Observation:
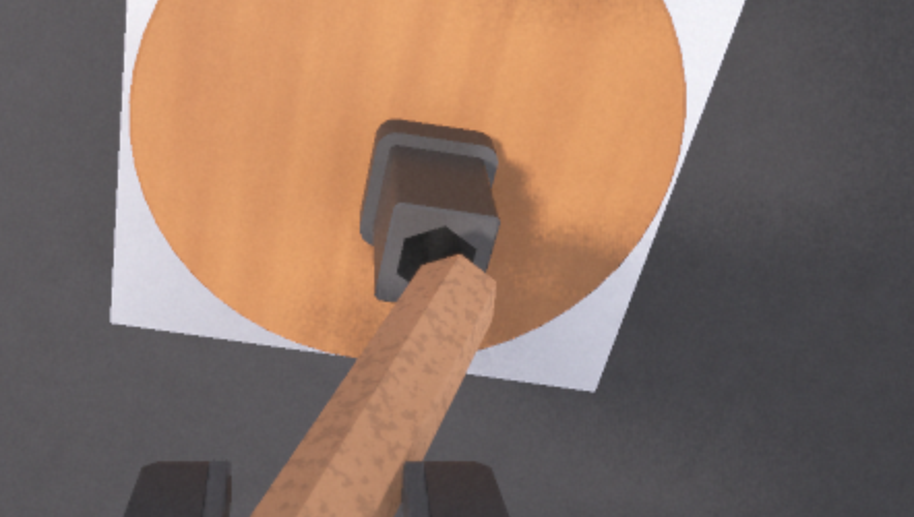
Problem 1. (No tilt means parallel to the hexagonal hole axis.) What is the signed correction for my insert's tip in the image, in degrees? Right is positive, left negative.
-21°
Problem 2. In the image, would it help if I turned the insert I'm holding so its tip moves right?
No
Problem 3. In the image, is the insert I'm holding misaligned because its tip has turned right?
Yes
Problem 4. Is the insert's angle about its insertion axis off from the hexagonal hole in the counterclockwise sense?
Yes.
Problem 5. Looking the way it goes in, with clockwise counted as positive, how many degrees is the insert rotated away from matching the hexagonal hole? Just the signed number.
-9
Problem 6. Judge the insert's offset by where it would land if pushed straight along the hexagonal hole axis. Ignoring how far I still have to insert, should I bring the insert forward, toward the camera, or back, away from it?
I should bring it back.
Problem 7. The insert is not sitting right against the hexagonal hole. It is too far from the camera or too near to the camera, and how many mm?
Too near to the camera, by 0.9 mm.
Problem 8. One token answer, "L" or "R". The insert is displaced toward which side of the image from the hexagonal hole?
R
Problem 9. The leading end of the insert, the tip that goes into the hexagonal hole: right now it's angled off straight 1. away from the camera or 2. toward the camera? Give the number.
1
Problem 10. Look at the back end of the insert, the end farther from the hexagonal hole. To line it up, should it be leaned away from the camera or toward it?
Away
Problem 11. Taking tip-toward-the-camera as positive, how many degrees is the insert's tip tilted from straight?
-7 degrees
